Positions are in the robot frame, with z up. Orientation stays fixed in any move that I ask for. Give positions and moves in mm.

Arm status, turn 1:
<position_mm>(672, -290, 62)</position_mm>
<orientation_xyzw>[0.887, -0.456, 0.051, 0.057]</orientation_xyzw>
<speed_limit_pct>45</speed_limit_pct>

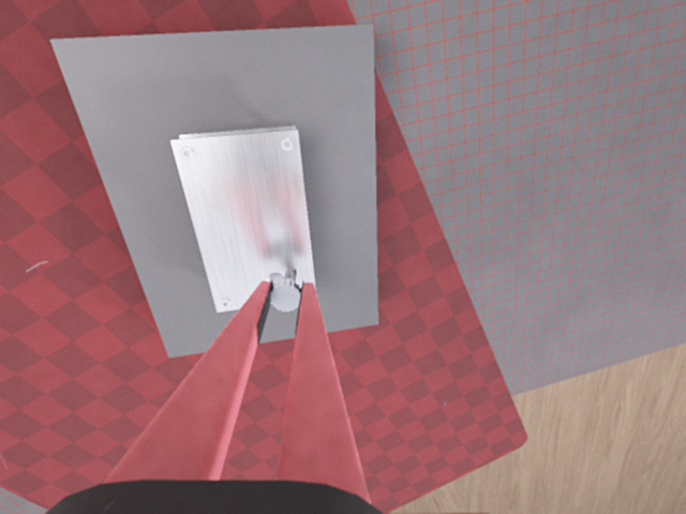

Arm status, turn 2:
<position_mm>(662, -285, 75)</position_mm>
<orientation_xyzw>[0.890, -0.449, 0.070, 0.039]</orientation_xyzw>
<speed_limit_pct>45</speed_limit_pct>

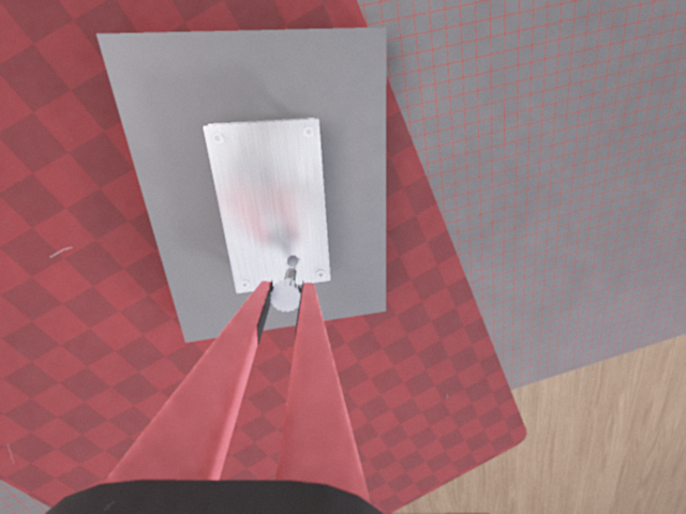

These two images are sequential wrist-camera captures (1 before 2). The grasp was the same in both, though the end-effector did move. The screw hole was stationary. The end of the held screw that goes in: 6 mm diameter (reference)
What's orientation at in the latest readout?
[0.890, -0.449, 0.070, 0.039]
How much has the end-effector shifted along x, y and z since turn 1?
(-10, 5, 13)
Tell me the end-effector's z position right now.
75
